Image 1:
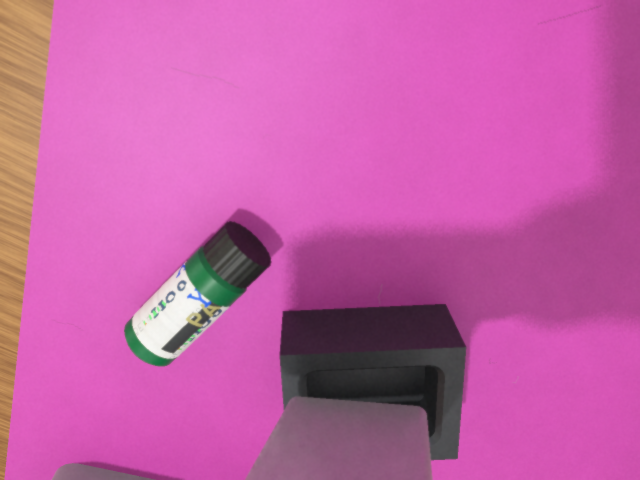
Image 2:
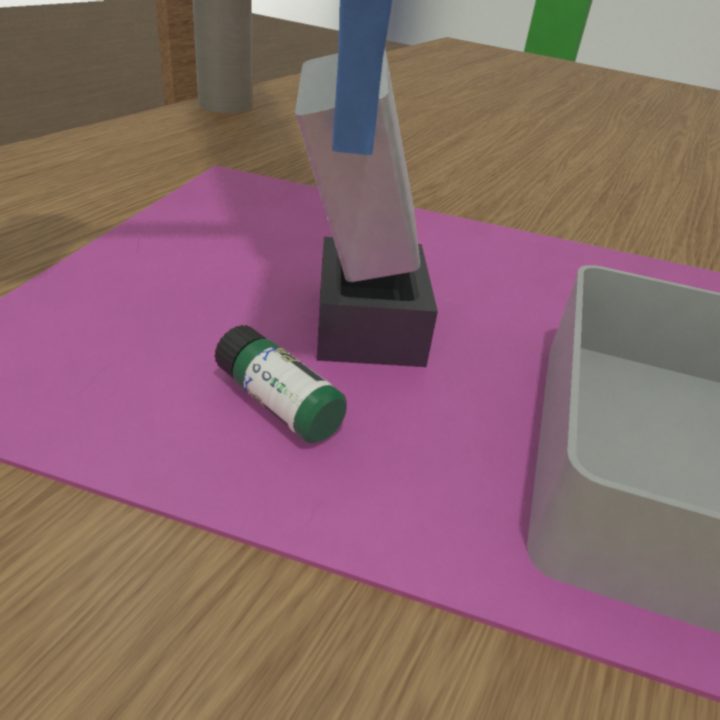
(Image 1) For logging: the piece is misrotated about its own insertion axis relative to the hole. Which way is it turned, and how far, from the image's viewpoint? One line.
clockwise 2 degrees
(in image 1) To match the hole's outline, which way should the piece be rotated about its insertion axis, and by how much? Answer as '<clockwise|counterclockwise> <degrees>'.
counterclockwise 2
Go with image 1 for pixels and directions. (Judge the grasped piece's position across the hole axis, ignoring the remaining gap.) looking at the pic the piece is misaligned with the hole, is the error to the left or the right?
to the left
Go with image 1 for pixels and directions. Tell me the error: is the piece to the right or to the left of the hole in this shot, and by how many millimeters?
To the left, 8.1 millimeters
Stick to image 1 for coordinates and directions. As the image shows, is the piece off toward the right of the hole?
No
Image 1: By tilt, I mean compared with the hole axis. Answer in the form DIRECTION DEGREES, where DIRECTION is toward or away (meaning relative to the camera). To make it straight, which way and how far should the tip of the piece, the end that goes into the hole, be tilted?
toward 19
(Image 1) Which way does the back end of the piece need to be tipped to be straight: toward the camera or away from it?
The back end needs to be tipped away from the camera.
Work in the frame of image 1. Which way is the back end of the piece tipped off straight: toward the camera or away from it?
The back end is tipped toward the camera.
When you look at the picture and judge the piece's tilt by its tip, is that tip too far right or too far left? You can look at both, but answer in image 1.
The tip is too far right.
